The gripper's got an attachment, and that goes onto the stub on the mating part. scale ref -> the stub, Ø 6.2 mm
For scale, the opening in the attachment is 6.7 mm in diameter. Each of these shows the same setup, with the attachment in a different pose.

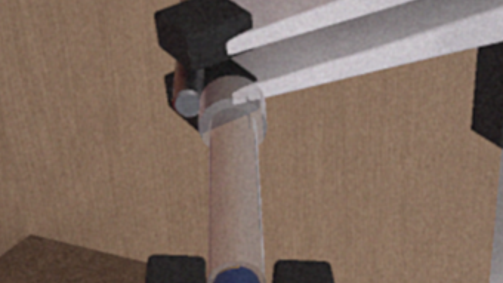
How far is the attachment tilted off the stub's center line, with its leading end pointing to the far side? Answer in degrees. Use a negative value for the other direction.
0.0
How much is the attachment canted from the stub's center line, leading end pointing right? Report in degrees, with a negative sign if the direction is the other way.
0.0
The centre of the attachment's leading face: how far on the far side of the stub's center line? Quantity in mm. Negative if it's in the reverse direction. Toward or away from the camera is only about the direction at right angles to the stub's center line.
-2.5
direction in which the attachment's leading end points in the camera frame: [-0.02, -0.64, 0.76]

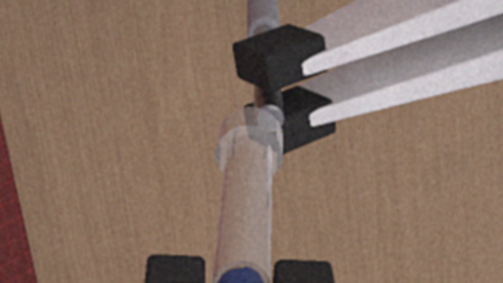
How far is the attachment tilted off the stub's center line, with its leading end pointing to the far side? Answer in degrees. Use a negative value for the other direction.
-2.6
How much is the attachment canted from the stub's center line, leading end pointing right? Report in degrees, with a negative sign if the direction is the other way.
+2.0
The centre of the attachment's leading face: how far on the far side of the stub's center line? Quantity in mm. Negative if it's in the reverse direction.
-0.9
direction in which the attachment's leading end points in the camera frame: [0.03, -0.54, 0.84]
